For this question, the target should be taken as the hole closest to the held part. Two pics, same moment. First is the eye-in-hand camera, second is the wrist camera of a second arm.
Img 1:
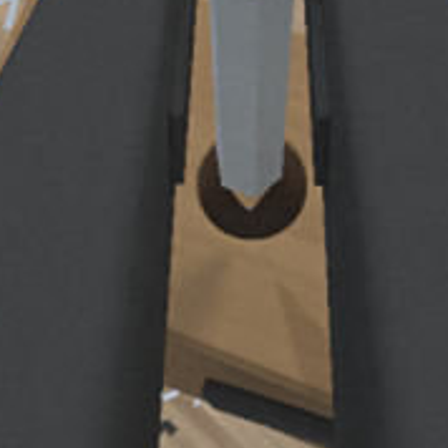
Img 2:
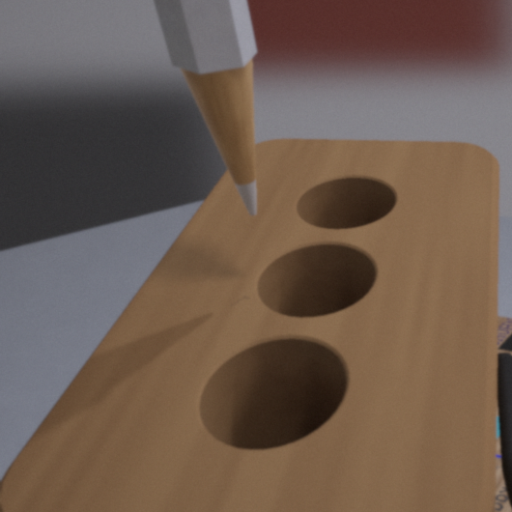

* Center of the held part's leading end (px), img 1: [248, 206]
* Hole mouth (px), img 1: [252, 184]
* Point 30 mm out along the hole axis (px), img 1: [250, 114]
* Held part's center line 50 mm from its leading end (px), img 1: [250, 73]
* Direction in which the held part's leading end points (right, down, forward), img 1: [0.01, 0.48, 0.88]
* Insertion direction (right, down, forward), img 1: [0.02, 0.48, 0.88]
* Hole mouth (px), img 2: [316, 276]
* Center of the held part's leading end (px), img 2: [253, 213]
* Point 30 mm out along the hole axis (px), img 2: [274, 44]
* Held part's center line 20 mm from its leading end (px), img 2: [212, 43]
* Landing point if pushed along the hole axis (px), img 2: [269, 284]
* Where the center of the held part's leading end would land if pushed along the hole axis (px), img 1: [249, 228]
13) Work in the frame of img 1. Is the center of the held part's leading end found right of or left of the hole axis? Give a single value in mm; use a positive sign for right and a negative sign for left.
-0.5
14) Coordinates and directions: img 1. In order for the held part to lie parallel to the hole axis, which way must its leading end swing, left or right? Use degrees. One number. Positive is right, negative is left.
1
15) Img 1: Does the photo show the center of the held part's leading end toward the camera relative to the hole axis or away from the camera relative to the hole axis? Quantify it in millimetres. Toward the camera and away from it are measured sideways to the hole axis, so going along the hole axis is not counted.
Toward, 5.9 mm
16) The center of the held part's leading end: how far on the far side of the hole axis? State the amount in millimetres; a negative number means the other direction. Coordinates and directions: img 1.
-5.9
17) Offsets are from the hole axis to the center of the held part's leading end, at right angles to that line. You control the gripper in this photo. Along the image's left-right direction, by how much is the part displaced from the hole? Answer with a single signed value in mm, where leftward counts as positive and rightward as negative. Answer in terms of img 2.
+5.9 mm
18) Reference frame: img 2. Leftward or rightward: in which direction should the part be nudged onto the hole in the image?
Rightward
